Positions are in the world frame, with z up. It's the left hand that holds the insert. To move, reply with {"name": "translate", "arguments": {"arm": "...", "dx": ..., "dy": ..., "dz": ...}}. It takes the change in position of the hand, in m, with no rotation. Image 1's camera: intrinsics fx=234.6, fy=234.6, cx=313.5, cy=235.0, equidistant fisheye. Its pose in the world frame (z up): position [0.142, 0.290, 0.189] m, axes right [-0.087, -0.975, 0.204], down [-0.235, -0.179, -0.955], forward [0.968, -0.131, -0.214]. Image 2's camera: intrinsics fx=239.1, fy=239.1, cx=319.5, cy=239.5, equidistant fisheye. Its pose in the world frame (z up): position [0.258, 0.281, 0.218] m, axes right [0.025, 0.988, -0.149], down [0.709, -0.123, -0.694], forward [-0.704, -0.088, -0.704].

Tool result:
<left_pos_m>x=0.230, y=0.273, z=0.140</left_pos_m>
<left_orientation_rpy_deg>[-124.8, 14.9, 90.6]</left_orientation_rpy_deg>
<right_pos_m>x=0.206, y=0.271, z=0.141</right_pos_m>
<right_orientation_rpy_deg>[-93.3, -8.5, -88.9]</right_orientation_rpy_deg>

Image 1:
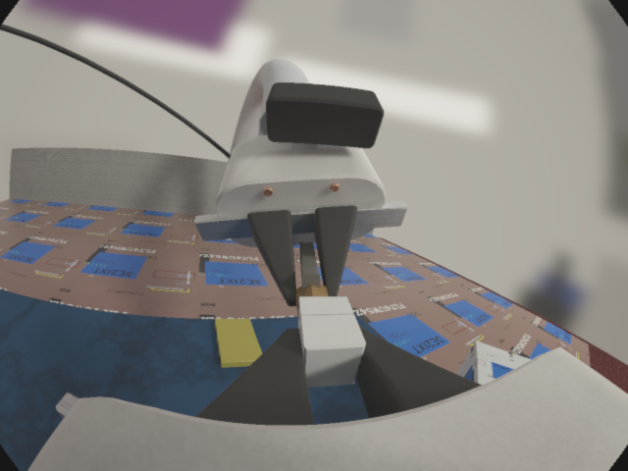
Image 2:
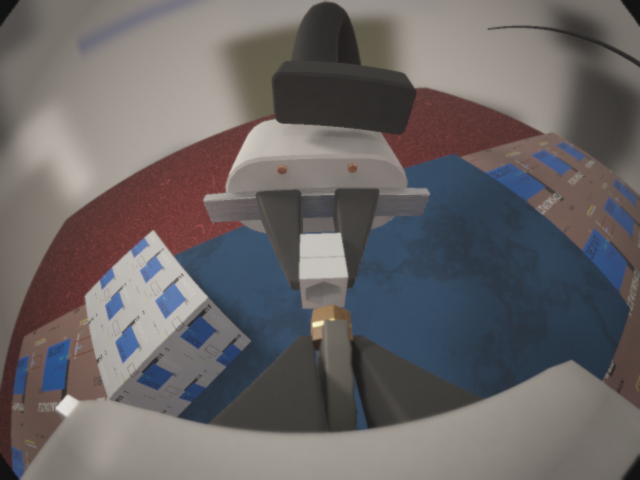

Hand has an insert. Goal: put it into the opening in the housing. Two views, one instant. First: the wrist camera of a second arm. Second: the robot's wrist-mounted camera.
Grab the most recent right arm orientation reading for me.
[-93.3, -8.5, -88.9]

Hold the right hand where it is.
{"name": "translate", "arguments": {"arm": "right", "dx": 0.000, "dy": 0.000, "dz": 0.000}}

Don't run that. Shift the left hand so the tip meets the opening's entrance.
{"name": "translate", "arguments": {"arm": "left", "dx": -0.008, "dy": -0.002, "dz": 0.002}}
